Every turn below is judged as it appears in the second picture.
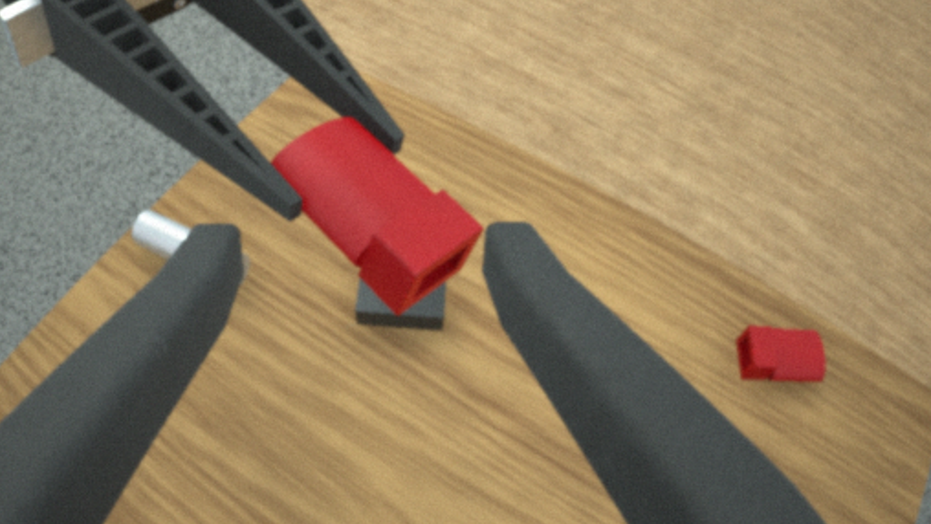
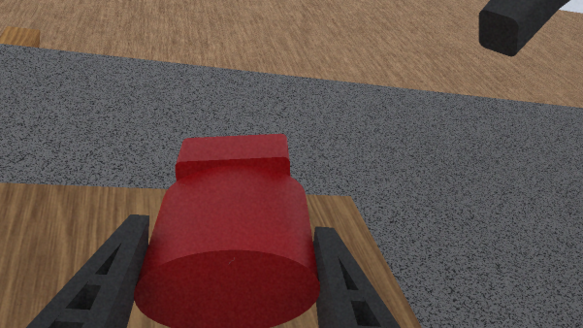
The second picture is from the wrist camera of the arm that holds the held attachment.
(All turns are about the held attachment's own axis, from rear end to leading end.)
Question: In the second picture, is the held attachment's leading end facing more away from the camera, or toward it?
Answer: Away

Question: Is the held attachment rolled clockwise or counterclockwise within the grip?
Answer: Counterclockwise
